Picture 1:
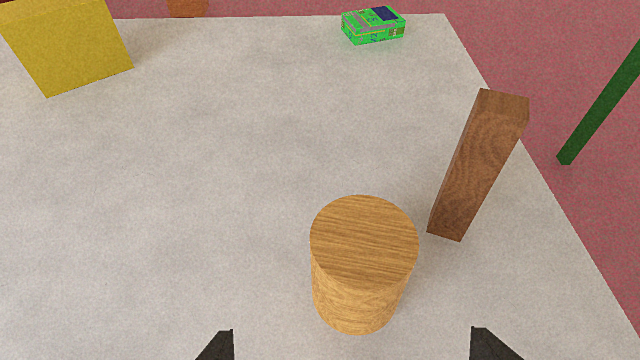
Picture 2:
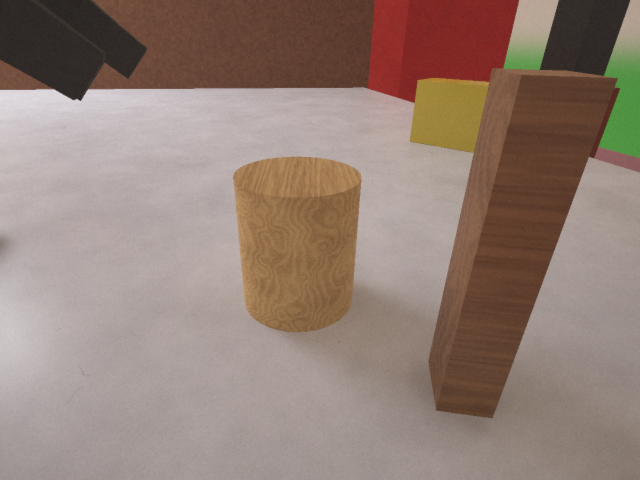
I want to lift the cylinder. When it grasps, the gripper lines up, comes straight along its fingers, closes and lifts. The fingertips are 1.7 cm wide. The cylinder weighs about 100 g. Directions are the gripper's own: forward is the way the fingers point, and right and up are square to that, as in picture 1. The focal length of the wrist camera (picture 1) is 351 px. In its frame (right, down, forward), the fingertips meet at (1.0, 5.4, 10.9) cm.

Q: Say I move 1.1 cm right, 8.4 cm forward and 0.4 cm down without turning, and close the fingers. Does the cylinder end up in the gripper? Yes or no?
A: Yes
